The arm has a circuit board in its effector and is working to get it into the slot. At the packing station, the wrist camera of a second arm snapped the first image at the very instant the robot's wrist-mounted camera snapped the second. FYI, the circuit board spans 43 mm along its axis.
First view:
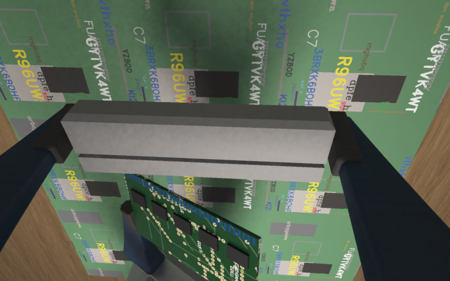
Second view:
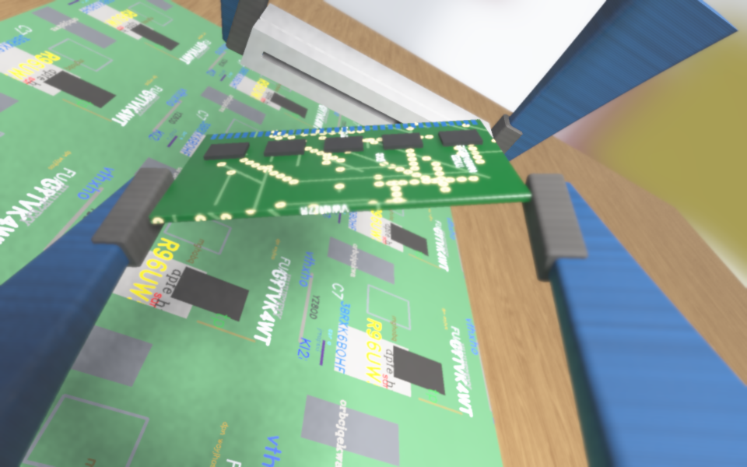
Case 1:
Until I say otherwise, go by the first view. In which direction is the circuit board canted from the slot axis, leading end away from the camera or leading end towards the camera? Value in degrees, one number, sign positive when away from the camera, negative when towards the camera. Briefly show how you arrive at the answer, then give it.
Leading end at (181, 197)
30 mm back along its center line: (187, 247)
If it were straight, that would be at (188, 237)
The difference has a component of 9.9 px towards the camera
At about 1.94 px/mm, that's 9.9 / 1.94 = 5.1 mm
Its back end leans asin(5.1 / 30) = 10° that way, so its leading end points away from the camera
Answer: 10
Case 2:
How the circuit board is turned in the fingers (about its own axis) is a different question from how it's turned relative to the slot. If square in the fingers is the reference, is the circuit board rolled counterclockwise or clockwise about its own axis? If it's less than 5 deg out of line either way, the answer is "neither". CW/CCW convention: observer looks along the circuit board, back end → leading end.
neither
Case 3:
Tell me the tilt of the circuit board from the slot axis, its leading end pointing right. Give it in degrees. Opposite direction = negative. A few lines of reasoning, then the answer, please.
Leading end at (181, 197)
30 mm back along its center line: (187, 247)
If it were straight, that would be at (188, 237)
The difference has a component of 2.9 px left
At about 2.18 px/mm, that's 2.9 / 2.18 = 1.3 mm
Its back end leans asin(1.3 / 30) = 2° that way, so its leading end points right
Answer: 2
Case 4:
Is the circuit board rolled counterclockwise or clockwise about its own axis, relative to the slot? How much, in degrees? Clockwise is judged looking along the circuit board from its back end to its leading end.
31 deg counterclockwise
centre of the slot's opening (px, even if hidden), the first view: (201, 165)
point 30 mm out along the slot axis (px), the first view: (206, 214)
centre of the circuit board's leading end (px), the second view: (343, 129)
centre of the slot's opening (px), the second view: (376, 113)
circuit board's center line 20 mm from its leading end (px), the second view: (342, 160)
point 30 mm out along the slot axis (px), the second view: (372, 168)
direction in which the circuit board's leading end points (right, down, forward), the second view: [-0.04, -0.54, 0.84]
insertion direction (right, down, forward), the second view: [0.05, -0.66, 0.75]
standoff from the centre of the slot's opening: 18.6 mm
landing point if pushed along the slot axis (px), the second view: (349, 98)
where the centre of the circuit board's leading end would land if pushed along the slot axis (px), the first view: (175, 164)
